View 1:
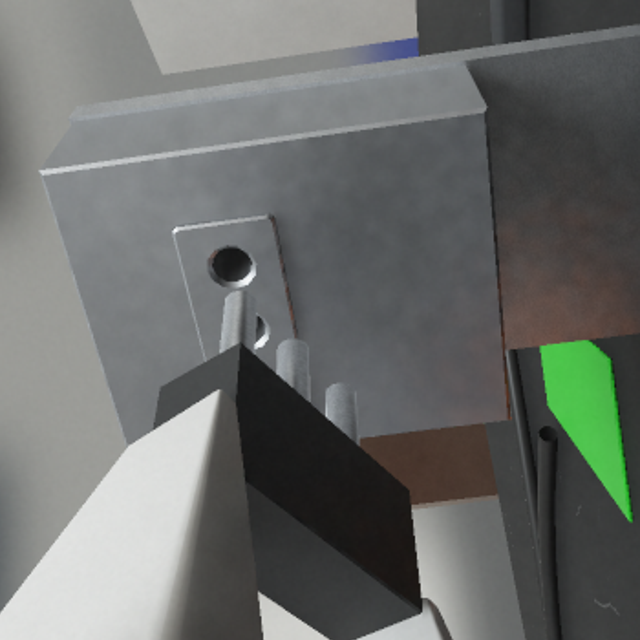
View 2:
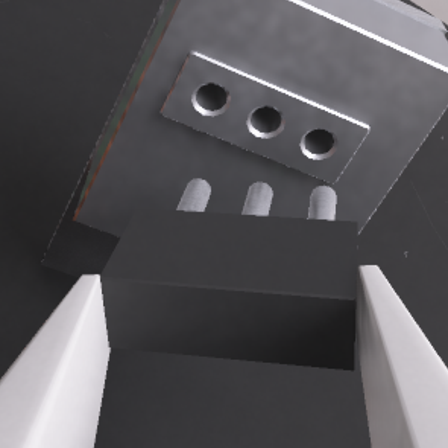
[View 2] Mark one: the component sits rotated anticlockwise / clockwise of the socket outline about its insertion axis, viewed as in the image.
anticlockwise
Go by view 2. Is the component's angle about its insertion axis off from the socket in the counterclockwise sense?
Yes.
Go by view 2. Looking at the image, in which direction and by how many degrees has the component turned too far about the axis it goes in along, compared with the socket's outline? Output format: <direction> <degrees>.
counterclockwise 28
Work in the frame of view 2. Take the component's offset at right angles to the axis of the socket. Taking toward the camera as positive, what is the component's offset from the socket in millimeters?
-8.8 mm
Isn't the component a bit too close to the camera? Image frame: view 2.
No
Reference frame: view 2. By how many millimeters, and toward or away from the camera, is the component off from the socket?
8.8 mm away from the camera.
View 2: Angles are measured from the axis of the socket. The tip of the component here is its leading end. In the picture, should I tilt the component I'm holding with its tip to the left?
Yes
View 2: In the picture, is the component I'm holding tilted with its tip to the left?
No
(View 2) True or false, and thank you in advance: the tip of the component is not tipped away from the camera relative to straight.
False
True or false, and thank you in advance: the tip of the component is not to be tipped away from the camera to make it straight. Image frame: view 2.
True
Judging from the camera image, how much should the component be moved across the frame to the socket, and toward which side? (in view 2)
1.4 mm toward the right
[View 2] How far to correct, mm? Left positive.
-1.4 mm
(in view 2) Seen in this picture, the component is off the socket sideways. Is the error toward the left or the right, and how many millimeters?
Toward the left, 1.4 mm
